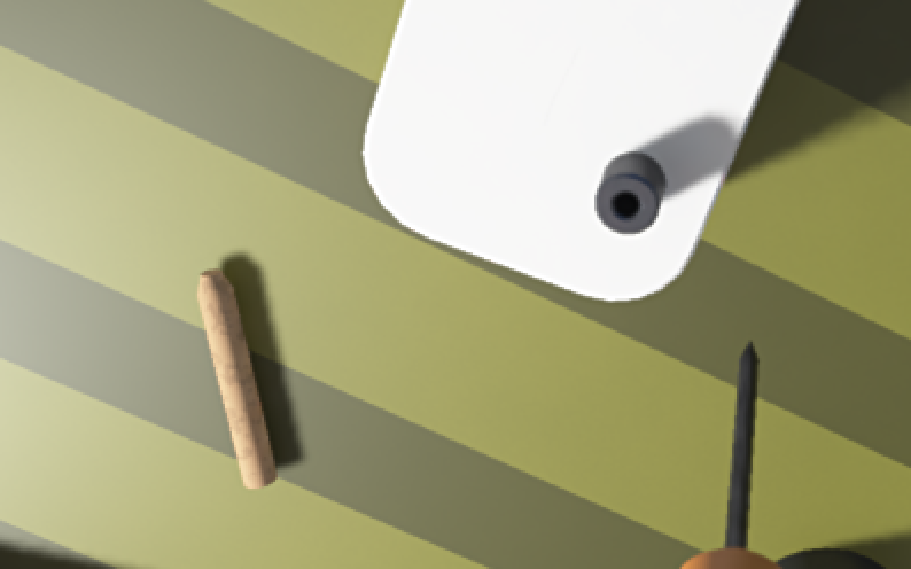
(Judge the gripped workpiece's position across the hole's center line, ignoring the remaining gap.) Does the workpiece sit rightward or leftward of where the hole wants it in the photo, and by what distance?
Rightward, 14.3 mm

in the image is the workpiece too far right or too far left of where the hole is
too far right

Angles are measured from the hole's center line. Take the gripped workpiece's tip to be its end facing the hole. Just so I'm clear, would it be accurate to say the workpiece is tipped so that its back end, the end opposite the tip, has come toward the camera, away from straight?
No

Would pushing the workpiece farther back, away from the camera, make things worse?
Yes
